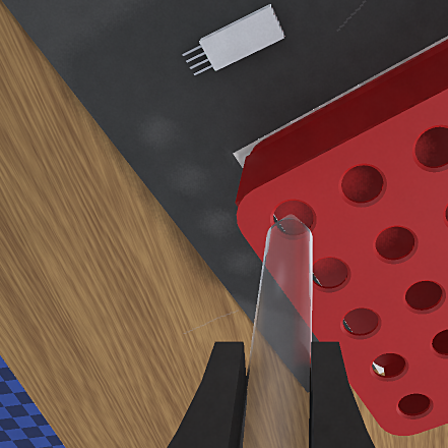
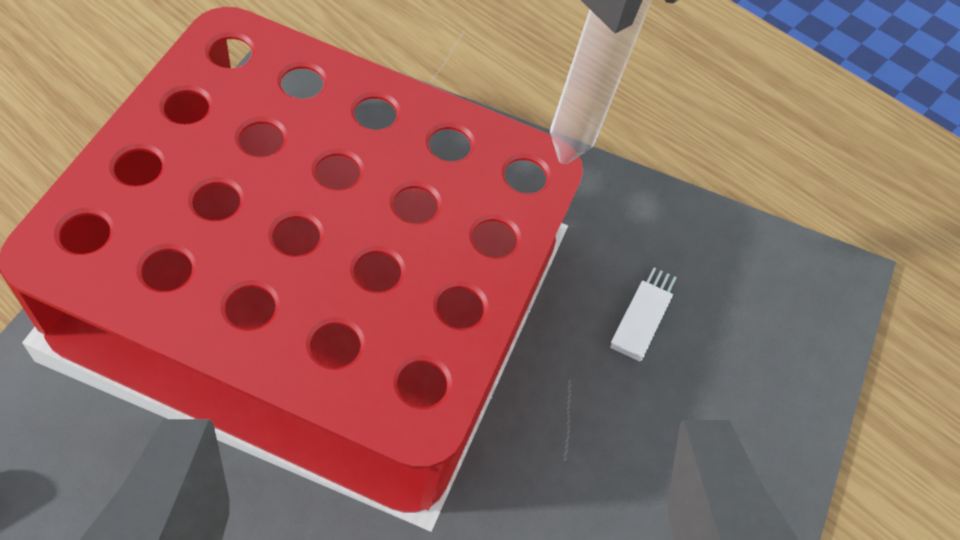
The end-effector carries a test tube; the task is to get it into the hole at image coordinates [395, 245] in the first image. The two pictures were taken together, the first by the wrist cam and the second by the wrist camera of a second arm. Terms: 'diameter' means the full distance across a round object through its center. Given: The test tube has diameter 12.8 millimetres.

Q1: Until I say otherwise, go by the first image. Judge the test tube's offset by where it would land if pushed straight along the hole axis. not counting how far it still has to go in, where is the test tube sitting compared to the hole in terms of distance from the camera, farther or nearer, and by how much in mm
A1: nearer, 26.4 mm
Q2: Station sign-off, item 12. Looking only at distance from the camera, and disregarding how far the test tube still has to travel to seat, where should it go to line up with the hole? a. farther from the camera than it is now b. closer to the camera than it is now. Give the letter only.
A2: a
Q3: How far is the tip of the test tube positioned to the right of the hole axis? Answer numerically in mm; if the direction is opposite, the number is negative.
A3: -31.8
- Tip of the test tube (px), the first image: (291, 219)
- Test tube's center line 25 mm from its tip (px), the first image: (287, 266)
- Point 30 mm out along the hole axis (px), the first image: (409, 298)
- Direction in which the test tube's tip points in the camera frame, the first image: [0.03, -0.53, 0.84]
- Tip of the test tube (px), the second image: (564, 159)
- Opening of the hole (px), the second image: (415, 202)
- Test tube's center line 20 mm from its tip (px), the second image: (580, 114)
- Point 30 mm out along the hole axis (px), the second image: (423, 139)
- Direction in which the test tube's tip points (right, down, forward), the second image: [-0.14, 0.51, 0.85]
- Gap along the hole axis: 19.9 mm
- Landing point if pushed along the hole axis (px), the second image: (550, 199)
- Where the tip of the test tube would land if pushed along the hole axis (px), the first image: (292, 189)
